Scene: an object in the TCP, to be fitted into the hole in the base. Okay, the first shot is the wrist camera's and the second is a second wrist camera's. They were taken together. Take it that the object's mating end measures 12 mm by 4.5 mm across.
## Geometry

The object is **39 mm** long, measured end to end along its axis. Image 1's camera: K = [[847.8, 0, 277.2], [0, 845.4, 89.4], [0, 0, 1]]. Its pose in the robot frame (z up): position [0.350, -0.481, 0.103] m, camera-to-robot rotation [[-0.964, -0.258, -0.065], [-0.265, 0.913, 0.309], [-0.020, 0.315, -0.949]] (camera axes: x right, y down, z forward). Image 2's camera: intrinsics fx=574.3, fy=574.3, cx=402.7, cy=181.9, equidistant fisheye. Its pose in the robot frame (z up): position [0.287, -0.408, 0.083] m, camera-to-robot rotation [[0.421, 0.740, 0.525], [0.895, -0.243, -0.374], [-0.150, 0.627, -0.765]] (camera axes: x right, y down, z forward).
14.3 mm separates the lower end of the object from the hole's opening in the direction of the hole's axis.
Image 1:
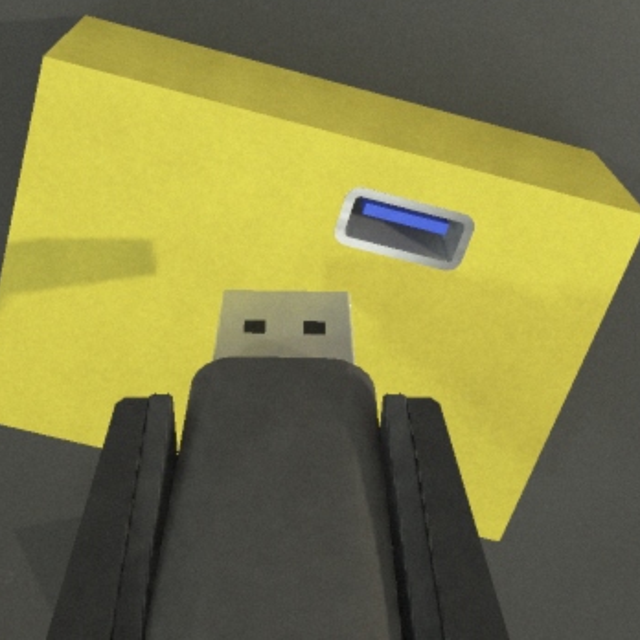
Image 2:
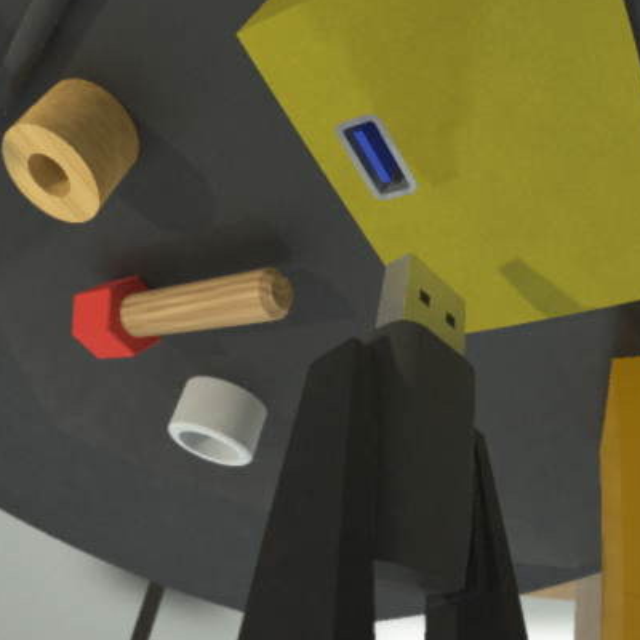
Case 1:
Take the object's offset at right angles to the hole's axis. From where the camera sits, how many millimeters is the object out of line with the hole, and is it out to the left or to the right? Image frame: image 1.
12.9 mm, to the left
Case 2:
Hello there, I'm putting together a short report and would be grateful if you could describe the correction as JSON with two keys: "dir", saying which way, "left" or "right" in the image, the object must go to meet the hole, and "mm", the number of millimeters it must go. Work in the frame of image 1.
{"dir": "right", "mm": 12.9}
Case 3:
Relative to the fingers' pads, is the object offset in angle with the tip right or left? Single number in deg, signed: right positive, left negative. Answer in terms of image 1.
+2
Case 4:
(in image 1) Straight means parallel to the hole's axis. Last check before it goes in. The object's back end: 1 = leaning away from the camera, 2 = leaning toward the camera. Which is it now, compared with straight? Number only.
1
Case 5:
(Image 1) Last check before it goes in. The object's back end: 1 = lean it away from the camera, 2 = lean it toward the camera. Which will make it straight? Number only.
2
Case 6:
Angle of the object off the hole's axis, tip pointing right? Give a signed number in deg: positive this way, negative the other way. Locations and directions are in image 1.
+1
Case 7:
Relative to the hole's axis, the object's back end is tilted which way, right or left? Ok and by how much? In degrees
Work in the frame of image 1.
1° left
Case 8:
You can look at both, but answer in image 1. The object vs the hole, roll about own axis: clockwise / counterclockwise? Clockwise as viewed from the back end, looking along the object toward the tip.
Counterclockwise
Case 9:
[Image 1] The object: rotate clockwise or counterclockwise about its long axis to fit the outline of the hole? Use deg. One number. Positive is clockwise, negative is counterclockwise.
+15
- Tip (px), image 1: [286, 308]
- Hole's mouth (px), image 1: [404, 229]
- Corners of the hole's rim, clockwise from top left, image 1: [356, 195], [466, 223], [451, 263], [342, 235]
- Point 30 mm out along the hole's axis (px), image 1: [451, 412]
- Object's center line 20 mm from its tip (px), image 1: [279, 475]
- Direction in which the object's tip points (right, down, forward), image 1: [0.03, -0.37, 0.93]
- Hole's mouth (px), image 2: [377, 159]
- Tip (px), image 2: [427, 283]
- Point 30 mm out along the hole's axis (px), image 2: [325, 327]
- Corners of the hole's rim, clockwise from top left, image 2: [341, 130], [373, 119], [411, 187], [380, 195]
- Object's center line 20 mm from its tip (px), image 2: [414, 412]
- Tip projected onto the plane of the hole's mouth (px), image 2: [438, 212]
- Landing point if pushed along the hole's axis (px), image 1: [287, 237]
